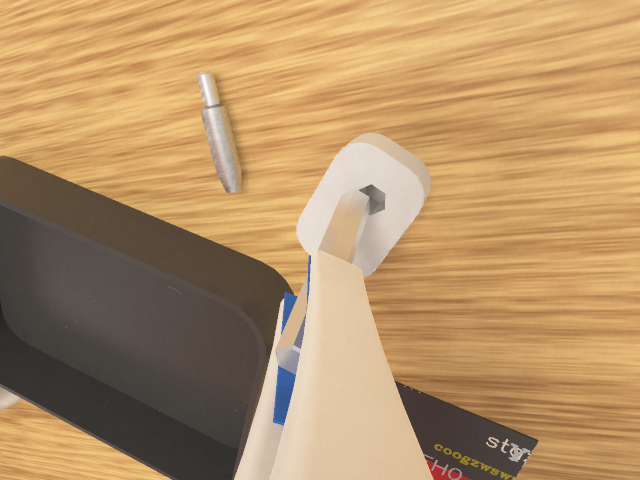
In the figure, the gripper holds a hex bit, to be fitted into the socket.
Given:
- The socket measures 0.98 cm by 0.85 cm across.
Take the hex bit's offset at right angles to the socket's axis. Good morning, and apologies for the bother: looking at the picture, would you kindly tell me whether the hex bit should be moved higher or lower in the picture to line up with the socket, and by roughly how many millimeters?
Lower, by 0.6 mm

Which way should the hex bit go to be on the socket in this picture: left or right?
right

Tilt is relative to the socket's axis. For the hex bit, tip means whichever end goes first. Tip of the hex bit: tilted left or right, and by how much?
Left by 4.7°

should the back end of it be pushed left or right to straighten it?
left

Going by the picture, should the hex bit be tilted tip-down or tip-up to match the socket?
tip-down
